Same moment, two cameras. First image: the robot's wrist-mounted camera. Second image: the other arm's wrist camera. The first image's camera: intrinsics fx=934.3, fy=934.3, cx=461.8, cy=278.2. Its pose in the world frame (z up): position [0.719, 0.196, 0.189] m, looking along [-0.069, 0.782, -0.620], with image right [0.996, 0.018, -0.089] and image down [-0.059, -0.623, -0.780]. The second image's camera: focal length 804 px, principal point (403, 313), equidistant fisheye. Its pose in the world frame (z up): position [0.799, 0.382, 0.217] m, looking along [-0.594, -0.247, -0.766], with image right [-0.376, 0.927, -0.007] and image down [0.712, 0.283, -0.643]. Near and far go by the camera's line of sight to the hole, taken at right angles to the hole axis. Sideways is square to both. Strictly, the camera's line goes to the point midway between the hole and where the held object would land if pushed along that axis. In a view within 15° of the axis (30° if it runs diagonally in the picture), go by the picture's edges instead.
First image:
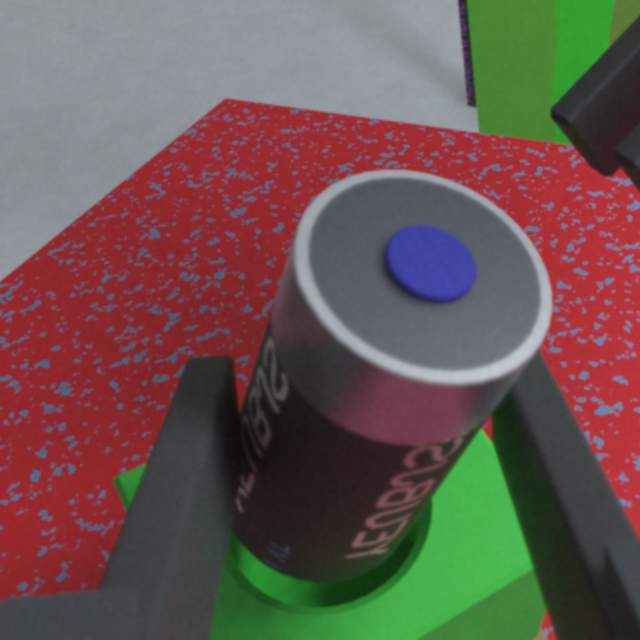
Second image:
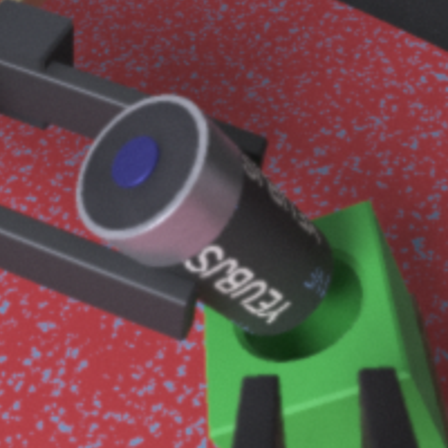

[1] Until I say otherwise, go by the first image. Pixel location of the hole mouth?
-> (323, 506)

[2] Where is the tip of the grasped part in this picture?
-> (319, 487)

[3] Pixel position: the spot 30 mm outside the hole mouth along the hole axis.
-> (310, 421)

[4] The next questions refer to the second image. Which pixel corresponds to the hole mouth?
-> (298, 301)

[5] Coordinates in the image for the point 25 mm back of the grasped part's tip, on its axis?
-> (227, 236)

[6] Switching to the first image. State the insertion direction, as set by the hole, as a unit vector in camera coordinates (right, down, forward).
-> [-0.05, 0.63, 0.78]

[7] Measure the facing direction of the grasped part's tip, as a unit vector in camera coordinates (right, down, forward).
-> [-0.33, 0.60, 0.73]

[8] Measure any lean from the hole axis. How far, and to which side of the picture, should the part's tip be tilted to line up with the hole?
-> 16.3° to the right

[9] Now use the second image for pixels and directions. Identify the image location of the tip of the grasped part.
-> (276, 275)

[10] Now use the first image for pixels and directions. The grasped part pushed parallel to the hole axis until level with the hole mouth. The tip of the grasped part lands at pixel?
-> (324, 516)

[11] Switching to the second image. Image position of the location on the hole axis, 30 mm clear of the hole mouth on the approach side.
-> (255, 227)

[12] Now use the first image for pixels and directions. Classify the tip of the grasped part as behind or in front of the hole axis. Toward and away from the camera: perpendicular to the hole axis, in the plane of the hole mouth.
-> In front

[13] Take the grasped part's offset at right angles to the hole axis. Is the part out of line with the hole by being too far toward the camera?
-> Yes

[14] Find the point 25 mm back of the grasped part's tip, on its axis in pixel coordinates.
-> (356, 414)

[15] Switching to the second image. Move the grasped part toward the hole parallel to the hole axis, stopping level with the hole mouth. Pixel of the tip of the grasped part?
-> (292, 301)

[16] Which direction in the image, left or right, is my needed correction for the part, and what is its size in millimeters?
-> Right, 1.4 mm

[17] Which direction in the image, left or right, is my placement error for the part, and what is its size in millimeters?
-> Left, 1.4 mm
